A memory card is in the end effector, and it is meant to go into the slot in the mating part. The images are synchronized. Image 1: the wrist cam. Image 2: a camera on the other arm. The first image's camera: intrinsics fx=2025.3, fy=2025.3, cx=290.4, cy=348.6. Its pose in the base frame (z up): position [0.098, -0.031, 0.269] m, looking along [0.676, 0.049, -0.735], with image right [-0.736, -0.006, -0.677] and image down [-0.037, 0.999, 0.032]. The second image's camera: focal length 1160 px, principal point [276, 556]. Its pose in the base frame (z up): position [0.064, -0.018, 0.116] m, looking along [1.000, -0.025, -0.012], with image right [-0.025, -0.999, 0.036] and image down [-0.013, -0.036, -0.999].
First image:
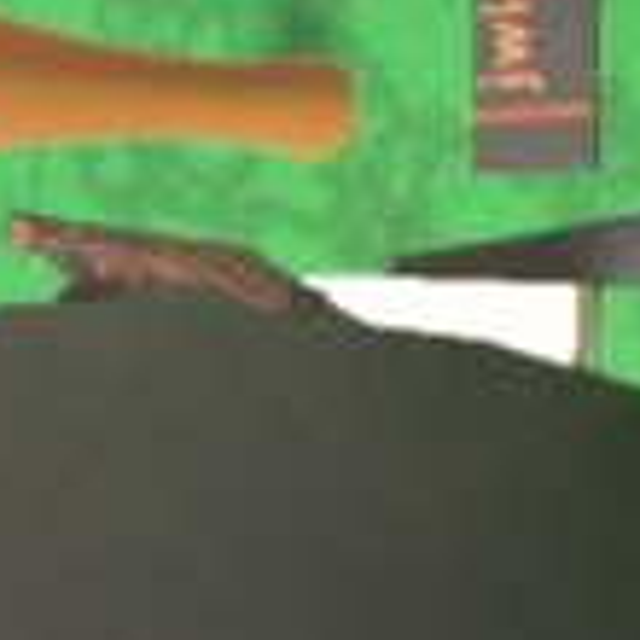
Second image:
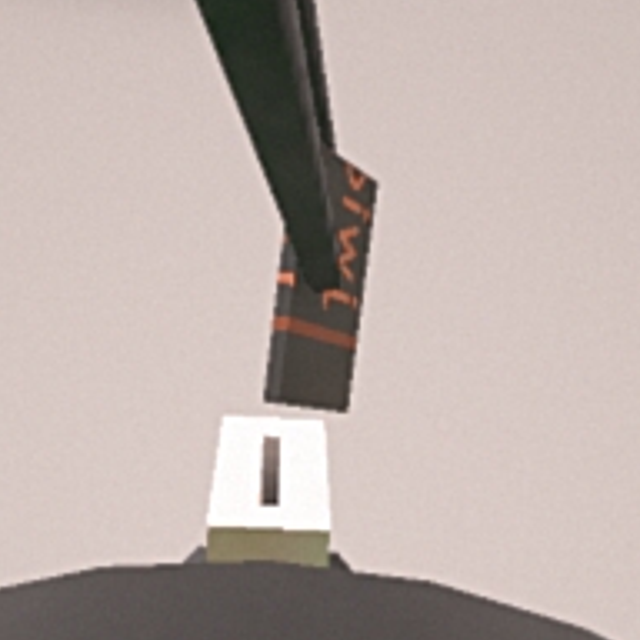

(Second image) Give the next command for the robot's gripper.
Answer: Swing the memory card's rear end 4° to the left and 20° toward the viewer, pivoting on its leading end. Roll it 26° anticlockwise, as seen from its rear end. Shift the memory card 4.5 mm to the left and 1.4 mm toward the viewer. Then push it straight in.

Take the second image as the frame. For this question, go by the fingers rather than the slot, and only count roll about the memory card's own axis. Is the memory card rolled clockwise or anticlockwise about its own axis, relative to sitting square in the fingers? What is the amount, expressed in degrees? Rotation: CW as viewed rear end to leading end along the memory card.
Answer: Clockwise, 26°

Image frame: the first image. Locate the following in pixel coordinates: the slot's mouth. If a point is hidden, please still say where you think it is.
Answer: [373, 361]

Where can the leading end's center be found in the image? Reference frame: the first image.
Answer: [338, 315]

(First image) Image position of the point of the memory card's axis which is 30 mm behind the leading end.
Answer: [118, 290]

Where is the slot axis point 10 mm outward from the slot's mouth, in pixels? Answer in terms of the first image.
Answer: [346, 367]

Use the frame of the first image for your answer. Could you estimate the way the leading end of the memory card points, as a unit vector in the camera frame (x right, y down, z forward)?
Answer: [0.58, 0.05, 0.81]

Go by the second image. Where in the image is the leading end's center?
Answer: [308, 408]

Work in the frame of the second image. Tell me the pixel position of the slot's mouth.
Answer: [271, 467]

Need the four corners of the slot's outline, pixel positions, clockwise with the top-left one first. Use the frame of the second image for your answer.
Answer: [263, 433], [282, 434], [280, 506], [259, 505]

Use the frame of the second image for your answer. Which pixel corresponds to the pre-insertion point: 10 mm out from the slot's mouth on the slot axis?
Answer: [274, 396]

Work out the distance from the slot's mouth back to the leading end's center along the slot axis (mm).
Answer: 8.0 mm

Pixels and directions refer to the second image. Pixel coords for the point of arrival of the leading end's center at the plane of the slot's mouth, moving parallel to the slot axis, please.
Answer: [304, 464]

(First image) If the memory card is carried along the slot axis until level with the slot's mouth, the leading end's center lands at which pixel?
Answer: [360, 312]
